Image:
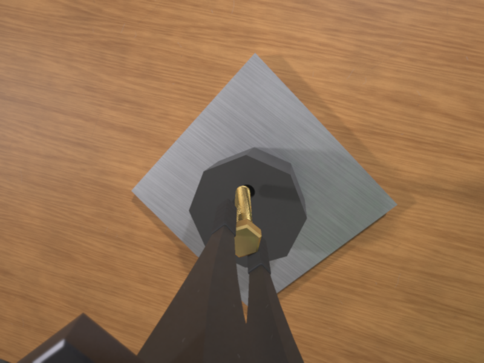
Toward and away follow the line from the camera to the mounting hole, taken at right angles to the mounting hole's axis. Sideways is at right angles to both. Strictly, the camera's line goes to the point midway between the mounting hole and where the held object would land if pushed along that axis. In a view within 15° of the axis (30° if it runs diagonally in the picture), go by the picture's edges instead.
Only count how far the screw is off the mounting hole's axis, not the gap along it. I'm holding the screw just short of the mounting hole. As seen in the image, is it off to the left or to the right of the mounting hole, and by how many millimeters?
To the left, 3.1 mm

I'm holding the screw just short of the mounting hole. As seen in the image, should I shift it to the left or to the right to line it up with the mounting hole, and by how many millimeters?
To the right, 3.1 mm

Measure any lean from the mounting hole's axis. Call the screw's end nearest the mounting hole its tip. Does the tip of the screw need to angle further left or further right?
Further right
